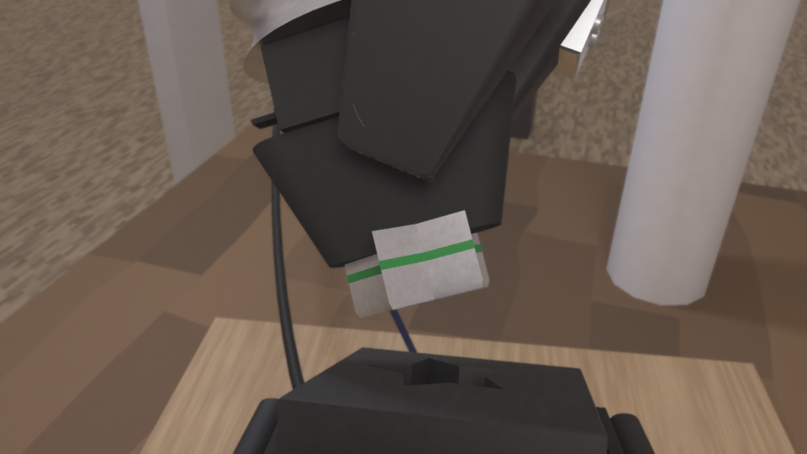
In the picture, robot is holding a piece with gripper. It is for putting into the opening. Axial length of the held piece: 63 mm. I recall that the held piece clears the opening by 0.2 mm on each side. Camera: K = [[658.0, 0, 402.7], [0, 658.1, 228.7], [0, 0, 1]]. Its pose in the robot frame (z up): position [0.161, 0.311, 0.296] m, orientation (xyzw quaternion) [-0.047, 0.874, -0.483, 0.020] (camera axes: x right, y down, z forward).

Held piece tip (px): [428, 301]
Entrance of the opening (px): [441, 372]
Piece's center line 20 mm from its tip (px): [402, 195]
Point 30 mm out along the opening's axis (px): [452, 206]
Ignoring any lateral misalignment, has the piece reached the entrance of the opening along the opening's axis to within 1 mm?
No
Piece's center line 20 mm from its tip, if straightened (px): [435, 191]
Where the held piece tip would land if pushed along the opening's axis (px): [424, 371]
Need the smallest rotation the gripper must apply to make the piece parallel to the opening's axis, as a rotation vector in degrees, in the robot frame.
[-5, -15, -10]
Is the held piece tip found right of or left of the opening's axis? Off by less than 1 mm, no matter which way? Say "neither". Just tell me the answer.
Left
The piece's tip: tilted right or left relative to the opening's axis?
Right
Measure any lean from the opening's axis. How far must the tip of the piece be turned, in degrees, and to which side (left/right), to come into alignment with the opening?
18 degrees, left
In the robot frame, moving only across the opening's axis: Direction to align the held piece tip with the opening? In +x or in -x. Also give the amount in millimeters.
-x, 3.2 mm
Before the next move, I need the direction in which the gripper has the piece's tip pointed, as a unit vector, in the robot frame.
[-0.31, 0.59, -0.75]
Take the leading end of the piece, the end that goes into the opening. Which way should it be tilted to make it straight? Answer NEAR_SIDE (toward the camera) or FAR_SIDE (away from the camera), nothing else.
FAR_SIDE
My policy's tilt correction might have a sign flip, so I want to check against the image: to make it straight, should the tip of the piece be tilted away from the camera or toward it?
The tip should be tilted away from the camera.
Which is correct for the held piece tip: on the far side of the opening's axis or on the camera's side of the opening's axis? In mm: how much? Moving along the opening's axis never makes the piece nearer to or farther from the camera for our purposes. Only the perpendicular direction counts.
Far side, 0.3 mm
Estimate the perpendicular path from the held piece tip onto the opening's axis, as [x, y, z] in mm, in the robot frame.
[-3.2, 0.2, 0.1]
